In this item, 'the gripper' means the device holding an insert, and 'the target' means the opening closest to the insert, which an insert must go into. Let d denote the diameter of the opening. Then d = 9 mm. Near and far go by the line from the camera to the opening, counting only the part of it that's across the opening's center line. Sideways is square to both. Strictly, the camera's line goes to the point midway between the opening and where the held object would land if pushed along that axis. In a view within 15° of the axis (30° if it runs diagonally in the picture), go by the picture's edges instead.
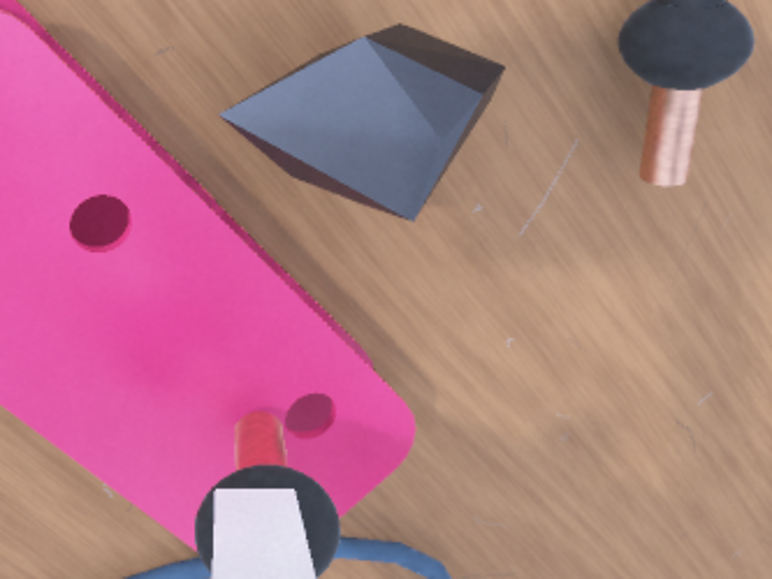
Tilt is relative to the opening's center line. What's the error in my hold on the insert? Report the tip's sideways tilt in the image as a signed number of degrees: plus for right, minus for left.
13°

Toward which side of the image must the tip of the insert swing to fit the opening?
Left

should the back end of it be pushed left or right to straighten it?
right

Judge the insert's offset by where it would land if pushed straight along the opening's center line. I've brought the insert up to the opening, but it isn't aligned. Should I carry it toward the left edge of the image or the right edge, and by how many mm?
The right edge, 9 mm

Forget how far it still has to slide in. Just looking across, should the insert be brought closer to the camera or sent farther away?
farther away

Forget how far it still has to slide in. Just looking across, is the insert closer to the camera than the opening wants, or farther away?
closer

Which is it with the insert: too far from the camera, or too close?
Too close to the camera, 5 mm.
